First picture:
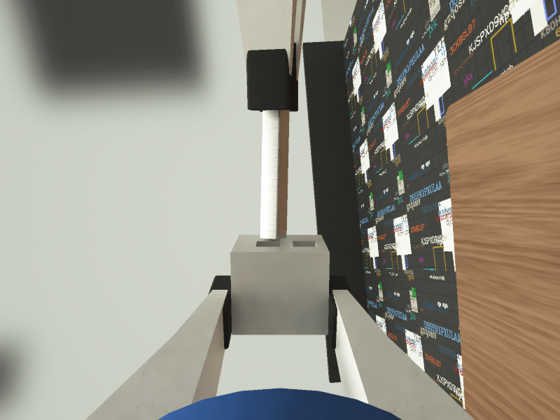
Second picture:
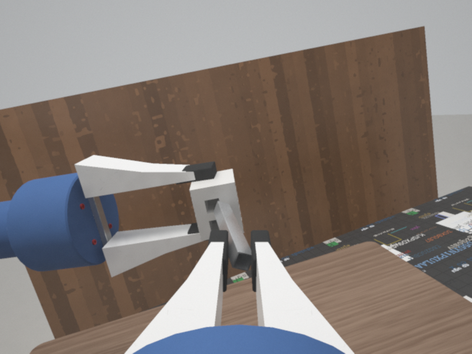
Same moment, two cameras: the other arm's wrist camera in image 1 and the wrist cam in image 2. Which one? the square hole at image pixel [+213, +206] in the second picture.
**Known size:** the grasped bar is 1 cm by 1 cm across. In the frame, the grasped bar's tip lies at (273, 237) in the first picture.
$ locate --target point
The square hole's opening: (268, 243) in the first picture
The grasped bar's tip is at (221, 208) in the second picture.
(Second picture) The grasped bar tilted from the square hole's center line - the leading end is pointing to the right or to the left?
left
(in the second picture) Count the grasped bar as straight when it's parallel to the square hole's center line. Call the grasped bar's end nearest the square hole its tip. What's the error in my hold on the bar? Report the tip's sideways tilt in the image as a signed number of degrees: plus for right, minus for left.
-8°
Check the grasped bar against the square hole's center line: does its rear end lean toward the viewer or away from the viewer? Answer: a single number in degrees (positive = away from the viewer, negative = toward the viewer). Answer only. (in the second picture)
0
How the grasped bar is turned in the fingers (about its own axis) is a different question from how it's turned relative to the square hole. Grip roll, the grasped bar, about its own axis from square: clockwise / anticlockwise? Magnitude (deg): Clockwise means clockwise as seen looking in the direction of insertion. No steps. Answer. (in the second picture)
clockwise, 21°
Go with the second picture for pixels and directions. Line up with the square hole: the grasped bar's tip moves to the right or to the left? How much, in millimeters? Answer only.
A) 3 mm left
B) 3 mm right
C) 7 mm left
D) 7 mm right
C
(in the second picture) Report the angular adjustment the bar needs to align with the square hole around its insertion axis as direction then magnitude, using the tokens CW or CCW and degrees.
CCW 31
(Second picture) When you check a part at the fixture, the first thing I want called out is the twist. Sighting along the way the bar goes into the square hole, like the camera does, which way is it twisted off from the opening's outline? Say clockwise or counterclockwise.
clockwise
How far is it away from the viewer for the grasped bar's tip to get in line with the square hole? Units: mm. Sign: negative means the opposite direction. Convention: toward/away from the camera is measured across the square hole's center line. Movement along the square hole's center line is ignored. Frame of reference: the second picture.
-1
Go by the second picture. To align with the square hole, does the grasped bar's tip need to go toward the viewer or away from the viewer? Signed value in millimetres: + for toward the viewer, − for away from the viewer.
1
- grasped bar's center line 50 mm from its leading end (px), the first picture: (275, 136)
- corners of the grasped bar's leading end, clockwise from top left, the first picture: (259, 237), (270, 236), (287, 237), (276, 239)
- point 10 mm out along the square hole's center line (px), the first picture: (268, 223)
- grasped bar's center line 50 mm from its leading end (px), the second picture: (233, 236)
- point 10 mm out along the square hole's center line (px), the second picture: (212, 210)
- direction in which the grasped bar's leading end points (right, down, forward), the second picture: [-0.19, -0.27, 0.94]
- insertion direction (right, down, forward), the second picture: [-0.05, -0.28, 0.96]
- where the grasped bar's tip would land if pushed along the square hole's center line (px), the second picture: (221, 207)
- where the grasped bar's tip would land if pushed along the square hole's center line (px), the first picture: (273, 240)
